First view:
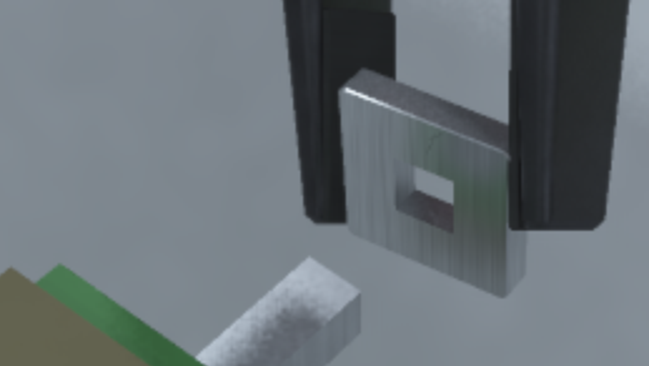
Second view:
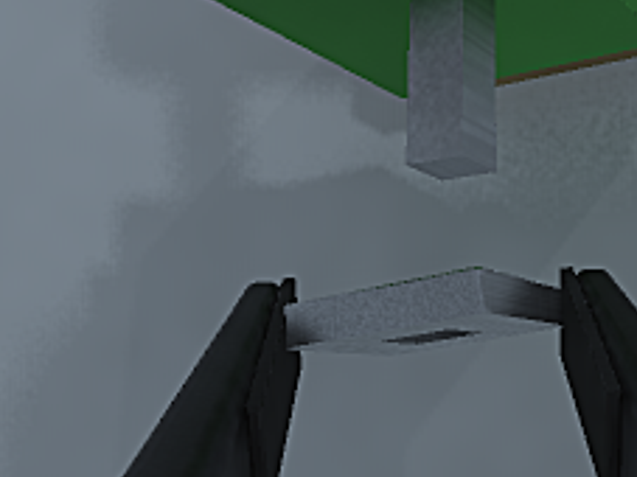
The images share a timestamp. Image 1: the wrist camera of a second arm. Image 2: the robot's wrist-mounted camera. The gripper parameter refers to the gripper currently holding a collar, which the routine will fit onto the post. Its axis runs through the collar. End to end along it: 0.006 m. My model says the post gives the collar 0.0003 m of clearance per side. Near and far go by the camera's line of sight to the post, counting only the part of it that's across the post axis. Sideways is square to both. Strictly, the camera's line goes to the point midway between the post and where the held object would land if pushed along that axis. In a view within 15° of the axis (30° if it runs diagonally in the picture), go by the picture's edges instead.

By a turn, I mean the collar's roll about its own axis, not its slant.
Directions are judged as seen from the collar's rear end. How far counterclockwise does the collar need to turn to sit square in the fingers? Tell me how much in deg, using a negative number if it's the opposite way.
-27
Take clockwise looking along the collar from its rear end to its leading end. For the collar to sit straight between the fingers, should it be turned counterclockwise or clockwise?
Clockwise
